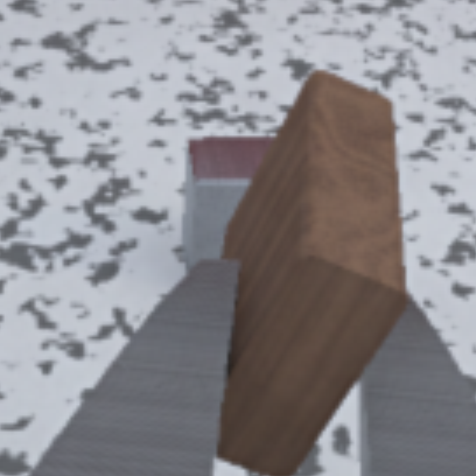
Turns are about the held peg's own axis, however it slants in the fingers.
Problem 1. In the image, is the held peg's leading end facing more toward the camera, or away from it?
away
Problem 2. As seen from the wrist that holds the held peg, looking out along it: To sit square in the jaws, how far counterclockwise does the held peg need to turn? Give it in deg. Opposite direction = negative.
19.4
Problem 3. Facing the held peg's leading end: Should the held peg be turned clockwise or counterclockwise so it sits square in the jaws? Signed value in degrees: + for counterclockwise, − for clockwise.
-19.4
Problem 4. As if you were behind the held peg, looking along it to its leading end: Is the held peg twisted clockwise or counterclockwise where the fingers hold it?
clockwise
